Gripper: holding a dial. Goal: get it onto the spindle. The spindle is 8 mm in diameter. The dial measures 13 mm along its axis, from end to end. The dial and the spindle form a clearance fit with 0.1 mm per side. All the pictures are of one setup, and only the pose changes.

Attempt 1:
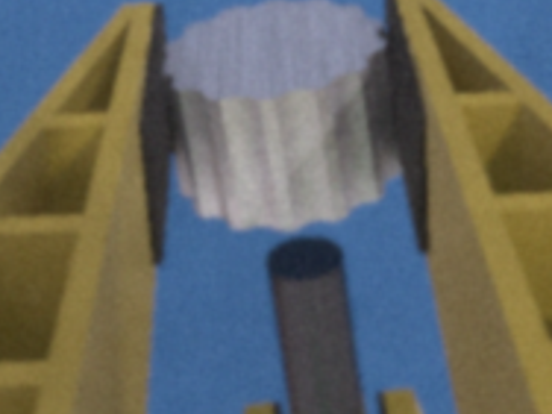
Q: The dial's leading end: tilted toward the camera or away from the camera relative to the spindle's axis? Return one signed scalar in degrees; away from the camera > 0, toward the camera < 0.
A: 0.2
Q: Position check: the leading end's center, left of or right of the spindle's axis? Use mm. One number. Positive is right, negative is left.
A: 0

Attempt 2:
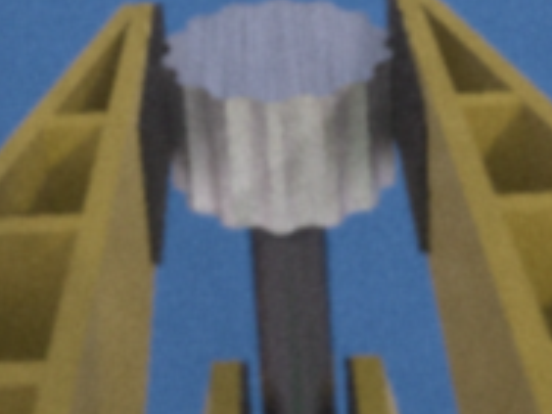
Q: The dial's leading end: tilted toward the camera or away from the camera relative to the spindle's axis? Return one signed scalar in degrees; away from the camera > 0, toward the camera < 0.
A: 0.0
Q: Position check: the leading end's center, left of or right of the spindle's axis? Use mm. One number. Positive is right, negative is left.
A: 0

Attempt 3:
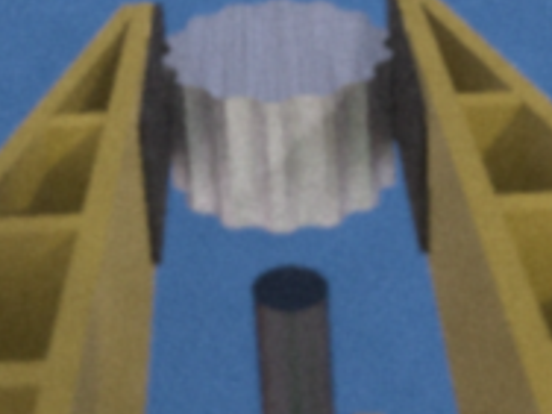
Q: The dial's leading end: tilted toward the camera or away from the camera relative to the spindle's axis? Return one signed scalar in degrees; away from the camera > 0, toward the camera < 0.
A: -0.1
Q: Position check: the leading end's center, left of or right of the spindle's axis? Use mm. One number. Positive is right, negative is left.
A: 0

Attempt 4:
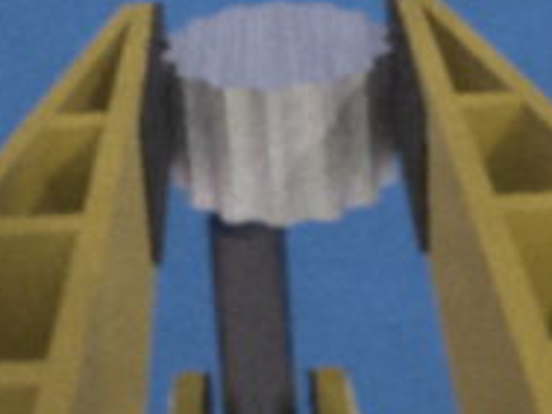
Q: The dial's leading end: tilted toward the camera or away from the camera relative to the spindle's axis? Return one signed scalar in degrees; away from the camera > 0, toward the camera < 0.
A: -0.2
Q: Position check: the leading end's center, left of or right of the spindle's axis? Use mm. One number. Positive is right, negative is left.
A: 4

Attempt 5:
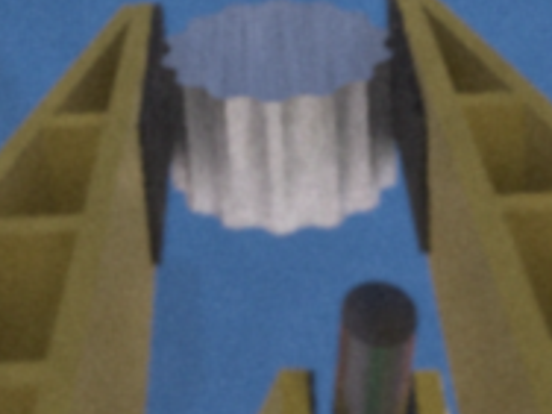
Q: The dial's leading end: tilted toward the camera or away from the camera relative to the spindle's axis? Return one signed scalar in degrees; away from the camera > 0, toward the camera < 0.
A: -19.2
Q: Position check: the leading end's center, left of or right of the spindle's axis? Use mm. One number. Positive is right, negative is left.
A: -11

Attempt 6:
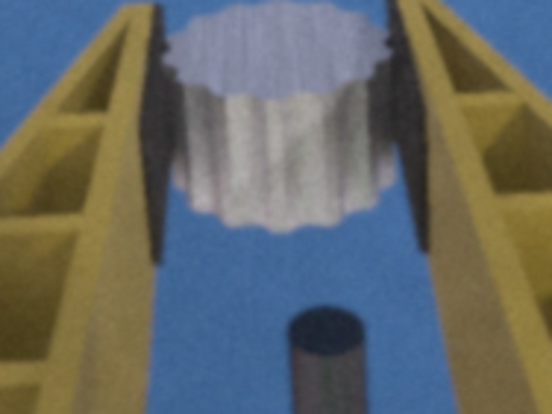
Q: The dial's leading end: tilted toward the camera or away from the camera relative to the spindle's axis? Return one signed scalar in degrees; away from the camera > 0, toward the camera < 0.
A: -1.0
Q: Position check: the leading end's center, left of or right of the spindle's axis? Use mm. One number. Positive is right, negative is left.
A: -3

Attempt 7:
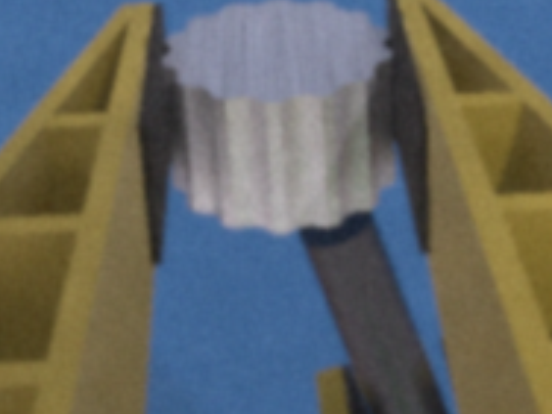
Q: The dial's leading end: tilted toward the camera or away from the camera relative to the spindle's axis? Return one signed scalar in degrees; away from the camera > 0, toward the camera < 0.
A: 2.2
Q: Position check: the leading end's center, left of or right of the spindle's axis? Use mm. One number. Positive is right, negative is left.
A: -3

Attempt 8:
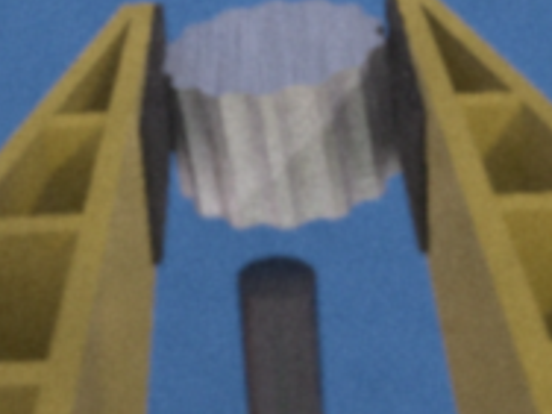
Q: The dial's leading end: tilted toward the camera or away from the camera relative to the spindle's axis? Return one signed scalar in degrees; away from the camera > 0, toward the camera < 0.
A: -0.1
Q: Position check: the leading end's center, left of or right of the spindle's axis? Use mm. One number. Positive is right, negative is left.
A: 2
